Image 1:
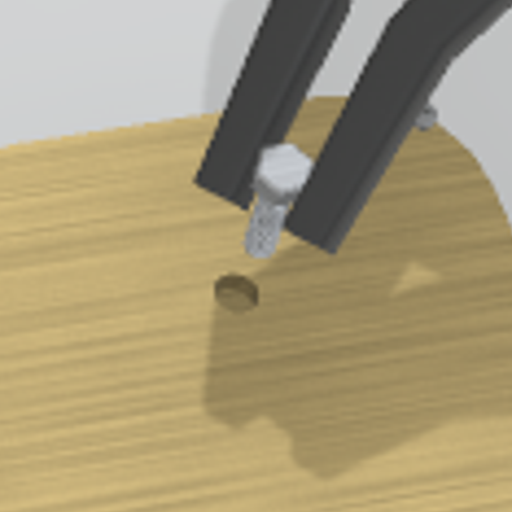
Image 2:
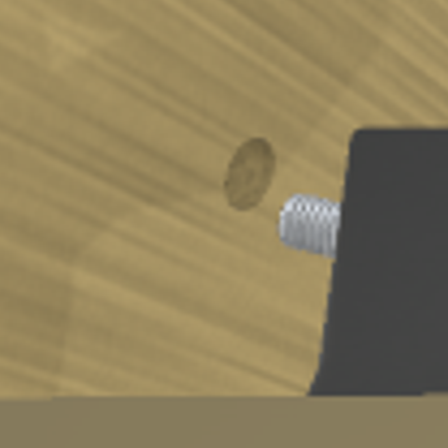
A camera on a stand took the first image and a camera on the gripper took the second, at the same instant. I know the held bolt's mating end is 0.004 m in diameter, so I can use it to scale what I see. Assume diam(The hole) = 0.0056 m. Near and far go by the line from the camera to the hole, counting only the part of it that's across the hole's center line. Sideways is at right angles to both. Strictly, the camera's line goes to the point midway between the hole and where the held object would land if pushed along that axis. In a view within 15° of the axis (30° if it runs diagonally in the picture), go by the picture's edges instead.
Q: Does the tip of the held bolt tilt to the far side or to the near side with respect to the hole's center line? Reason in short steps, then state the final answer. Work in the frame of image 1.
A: If it were straight, the held bolt would be seen about 35° from end-on
It's seen about 28° from end-on
Its rear end leans 35 - 28 = 7° to the near side, so its tip points to the far side
Final answer: far side
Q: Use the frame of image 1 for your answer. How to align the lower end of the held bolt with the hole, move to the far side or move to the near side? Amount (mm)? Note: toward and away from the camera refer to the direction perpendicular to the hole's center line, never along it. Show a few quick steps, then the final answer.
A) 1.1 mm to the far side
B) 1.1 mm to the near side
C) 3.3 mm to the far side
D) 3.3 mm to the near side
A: Image 1: tip at (259, 244), hole at (236, 293)
Image 2: tip at (292, 219), hole at (250, 174)
Let g be the gap along the axis, d the offset away from image 1's camera, and s the offset to the right in image 1
s ≈ 0.9 mm
In image 1 it looks 6.5 mm out along the axis: 0.56 g + 0.83 d = 6.5
In image 2 it looks 3.8 mm out along the axis: 0.8 g - 0.37 d - 0.47 s = 3.8
Solving: g = 6.8 mm, d = 3.3 mm
Final answer: D
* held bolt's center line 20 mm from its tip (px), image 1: (284, 168)
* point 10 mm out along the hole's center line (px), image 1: (250, 248)
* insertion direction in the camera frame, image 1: [-0.03, 0.63, 0.77]
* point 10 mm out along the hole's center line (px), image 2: (358, 213)
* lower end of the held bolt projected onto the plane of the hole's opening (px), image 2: (219, 192)
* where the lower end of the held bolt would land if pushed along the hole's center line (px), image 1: (249, 274)
